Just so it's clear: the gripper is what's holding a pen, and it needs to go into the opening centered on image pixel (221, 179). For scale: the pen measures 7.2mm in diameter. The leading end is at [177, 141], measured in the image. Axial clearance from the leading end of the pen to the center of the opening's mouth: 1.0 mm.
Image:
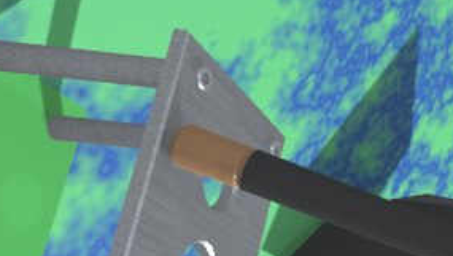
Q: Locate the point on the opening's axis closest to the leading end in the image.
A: [227, 179]

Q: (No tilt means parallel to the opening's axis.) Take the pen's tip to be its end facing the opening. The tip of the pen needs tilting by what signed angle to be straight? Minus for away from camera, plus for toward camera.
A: -10°

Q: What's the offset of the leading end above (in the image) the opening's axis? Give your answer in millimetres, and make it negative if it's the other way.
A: 5.5

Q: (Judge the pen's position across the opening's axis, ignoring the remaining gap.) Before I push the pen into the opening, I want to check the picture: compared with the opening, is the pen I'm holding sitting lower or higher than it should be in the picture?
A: higher

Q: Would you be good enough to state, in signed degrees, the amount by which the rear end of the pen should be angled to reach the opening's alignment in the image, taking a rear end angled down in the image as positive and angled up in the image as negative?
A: -17°

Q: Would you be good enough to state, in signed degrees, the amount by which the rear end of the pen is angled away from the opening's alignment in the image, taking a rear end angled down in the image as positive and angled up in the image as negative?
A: +17°

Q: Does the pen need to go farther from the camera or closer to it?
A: Farther from the camera, by 16.3 mm.

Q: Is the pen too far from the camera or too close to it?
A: Too close to the camera, by 16.3 mm.

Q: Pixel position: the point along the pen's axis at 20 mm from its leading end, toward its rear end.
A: [305, 190]

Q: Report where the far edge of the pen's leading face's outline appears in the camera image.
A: [183, 142]

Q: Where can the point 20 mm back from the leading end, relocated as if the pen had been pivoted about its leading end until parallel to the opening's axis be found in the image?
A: [306, 155]

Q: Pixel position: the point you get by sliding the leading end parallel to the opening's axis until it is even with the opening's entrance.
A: [170, 141]
